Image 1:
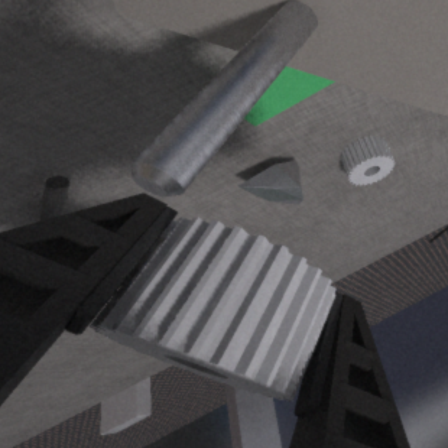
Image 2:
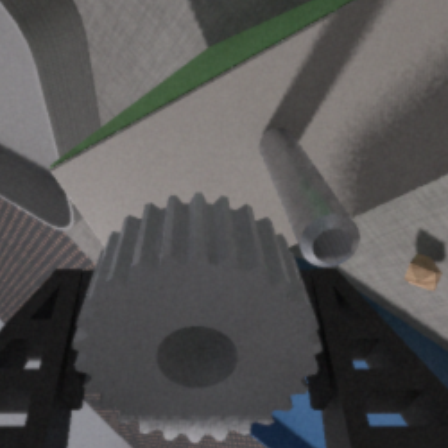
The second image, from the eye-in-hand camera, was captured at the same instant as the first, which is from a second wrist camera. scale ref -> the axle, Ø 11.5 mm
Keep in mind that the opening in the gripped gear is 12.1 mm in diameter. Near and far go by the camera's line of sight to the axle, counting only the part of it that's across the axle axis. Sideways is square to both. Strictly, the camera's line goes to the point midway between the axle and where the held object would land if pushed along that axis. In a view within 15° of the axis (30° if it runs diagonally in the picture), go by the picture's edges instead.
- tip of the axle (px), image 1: (150, 186)
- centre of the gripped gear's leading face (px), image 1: (254, 265)
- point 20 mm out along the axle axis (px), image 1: (67, 280)
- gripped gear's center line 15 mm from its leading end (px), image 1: (210, 341)
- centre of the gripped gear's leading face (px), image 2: (196, 284)
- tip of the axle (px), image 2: (332, 246)
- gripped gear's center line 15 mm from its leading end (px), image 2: (196, 339)
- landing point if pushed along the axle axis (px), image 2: (196, 268)
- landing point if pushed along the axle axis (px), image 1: (268, 240)
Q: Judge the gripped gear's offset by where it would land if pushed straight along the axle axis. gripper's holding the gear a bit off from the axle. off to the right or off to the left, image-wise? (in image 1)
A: to the right
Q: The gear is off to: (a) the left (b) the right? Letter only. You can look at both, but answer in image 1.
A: b
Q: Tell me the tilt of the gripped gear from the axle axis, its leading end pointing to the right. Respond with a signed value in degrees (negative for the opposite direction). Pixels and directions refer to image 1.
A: -0.3
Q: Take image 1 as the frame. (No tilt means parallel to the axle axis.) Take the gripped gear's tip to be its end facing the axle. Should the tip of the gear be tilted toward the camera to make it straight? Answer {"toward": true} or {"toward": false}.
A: {"toward": true}
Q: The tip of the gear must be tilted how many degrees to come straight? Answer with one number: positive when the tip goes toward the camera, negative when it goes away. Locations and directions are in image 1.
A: +1.5°
